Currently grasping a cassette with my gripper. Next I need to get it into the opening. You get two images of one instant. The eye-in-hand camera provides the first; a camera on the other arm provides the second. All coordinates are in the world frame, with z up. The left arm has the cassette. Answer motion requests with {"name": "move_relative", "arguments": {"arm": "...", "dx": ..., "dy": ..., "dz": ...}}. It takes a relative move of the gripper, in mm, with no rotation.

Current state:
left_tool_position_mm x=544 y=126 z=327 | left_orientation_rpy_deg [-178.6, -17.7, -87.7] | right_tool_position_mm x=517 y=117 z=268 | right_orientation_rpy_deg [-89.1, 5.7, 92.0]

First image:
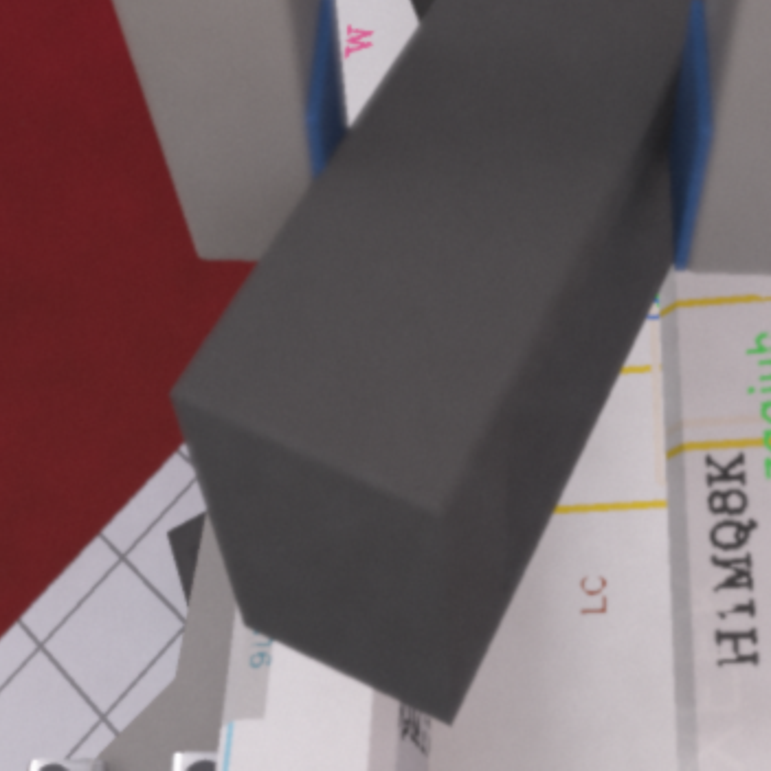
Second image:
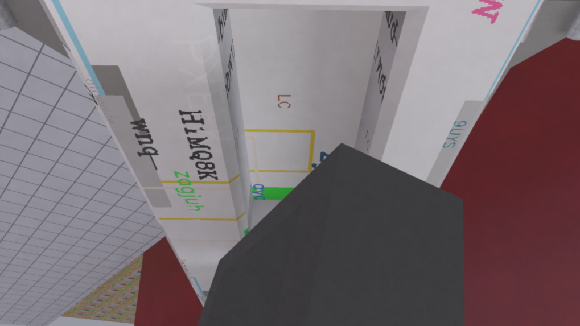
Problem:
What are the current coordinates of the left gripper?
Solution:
x=544 y=126 z=327
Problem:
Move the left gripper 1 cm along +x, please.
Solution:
{"name": "move_relative", "arguments": {"arm": "left", "dx": 10, "dy": 0, "dz": 0}}
